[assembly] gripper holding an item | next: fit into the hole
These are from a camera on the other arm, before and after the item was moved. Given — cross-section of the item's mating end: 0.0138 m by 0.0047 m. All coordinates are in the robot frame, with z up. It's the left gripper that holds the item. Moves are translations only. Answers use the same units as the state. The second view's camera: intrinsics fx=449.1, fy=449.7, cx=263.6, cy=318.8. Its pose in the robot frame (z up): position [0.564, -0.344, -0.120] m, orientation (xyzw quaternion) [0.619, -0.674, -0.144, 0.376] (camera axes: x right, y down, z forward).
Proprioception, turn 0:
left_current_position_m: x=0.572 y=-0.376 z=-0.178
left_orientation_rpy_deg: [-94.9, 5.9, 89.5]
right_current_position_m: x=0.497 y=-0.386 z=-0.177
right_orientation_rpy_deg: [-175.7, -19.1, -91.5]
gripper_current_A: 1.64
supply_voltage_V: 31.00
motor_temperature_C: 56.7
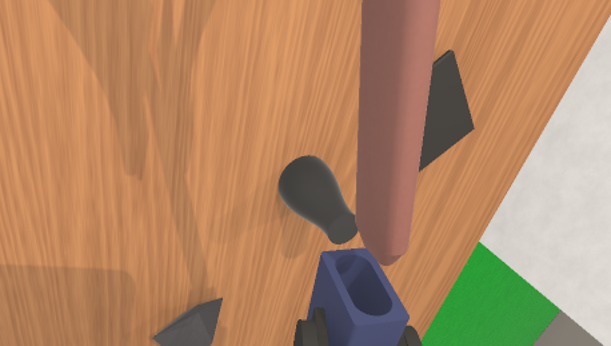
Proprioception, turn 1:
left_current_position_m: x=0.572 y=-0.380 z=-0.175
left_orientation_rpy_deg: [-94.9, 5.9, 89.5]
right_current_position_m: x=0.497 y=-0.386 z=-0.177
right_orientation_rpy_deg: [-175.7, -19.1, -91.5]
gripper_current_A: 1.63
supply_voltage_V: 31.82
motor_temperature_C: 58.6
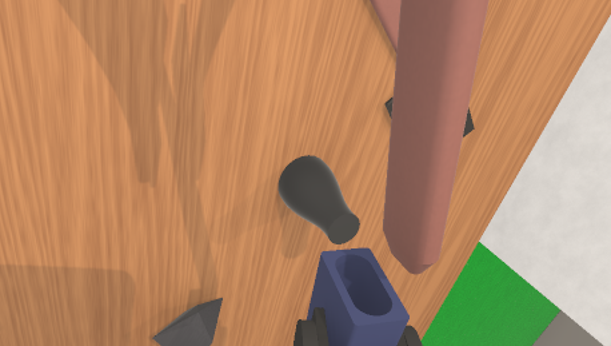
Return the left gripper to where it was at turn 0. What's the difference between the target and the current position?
x=0.000 y=0.004 z=-0.003
